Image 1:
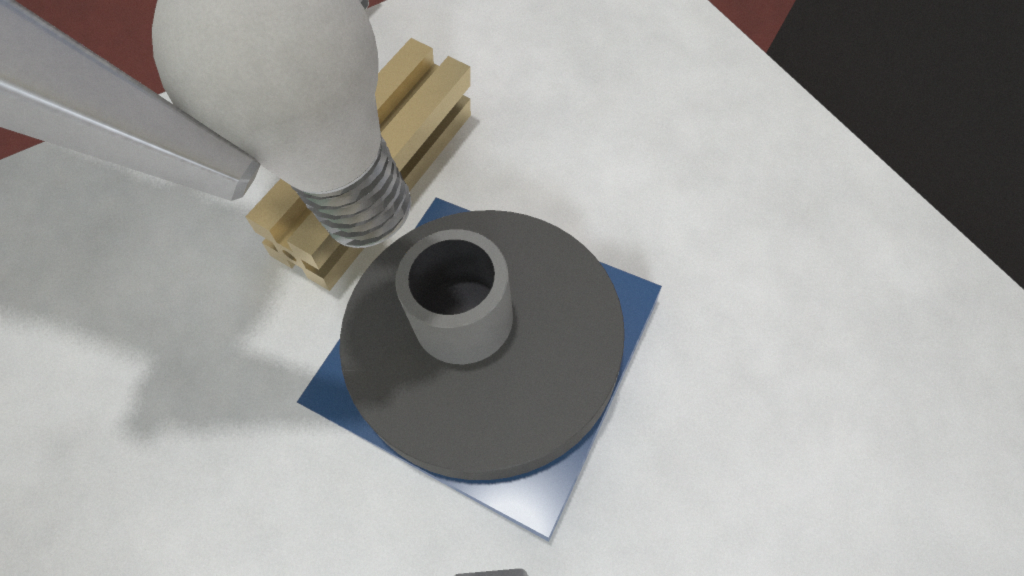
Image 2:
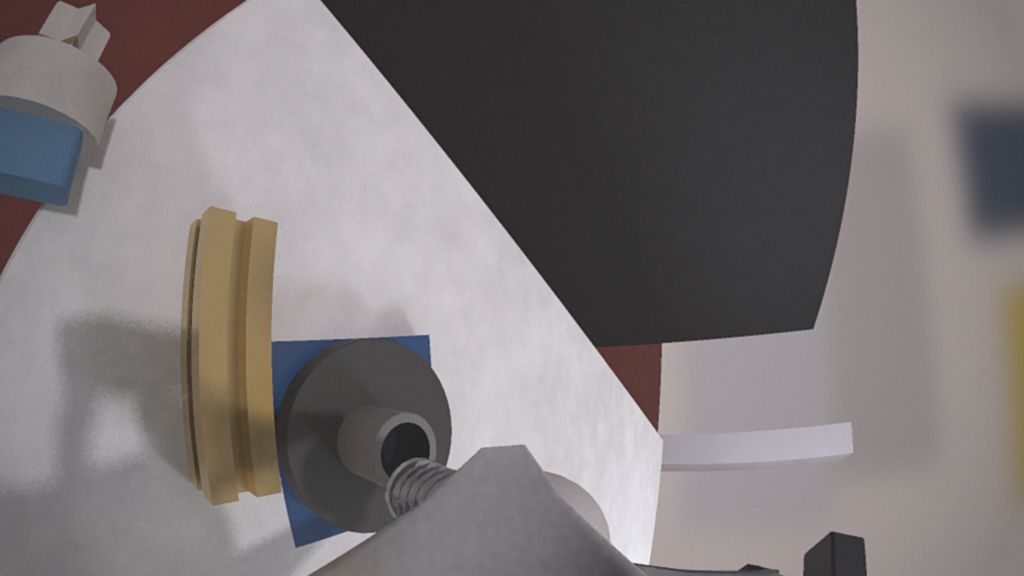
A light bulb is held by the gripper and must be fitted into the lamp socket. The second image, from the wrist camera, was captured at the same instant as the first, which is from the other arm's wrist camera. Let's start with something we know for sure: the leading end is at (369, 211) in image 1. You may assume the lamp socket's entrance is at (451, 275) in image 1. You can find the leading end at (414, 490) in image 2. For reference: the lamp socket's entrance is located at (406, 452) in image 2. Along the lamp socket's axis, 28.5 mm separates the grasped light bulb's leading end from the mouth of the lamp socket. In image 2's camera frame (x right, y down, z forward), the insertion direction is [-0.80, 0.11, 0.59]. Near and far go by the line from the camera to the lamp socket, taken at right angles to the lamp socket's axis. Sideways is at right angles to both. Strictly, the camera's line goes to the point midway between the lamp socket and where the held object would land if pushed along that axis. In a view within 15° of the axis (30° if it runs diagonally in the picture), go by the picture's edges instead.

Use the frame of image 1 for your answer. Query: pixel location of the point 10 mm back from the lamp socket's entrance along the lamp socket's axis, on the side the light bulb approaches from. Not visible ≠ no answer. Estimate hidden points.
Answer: (446, 259)
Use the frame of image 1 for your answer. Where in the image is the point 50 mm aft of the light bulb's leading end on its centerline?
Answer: (280, 71)
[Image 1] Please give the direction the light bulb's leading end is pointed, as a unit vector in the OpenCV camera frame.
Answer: [0.18, 0.46, 0.87]
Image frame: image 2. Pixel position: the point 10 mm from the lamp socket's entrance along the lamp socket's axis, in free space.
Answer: (421, 457)
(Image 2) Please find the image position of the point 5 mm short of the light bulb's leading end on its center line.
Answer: (422, 494)
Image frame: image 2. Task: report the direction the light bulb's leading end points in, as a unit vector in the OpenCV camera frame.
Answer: [-0.73, 0.06, 0.68]
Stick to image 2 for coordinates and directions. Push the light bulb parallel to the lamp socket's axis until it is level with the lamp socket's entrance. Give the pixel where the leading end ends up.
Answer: (370, 472)
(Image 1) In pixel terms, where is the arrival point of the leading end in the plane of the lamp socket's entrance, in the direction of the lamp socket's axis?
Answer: (392, 263)
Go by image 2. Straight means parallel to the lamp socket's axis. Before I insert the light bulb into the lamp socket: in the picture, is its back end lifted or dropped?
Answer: Dropped
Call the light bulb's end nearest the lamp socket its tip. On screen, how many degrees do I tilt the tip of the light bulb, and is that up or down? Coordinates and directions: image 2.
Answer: 5°, down
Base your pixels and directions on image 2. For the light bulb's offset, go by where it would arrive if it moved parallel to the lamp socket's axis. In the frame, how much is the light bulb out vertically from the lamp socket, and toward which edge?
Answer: 13.4 mm, toward the bottom edge
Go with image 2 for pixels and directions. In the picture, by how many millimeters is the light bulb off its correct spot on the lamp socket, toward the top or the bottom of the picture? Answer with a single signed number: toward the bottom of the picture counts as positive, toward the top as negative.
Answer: +13.4 mm
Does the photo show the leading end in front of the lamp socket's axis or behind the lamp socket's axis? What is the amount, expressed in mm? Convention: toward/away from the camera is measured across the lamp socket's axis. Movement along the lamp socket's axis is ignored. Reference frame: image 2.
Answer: In front, 15.0 mm
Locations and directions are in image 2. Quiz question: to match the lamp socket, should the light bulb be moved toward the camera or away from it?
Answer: Away from it
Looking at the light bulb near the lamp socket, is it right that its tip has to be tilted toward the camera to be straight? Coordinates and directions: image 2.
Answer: Yes
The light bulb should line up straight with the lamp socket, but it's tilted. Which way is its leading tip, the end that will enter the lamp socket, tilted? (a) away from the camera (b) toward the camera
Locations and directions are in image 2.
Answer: a
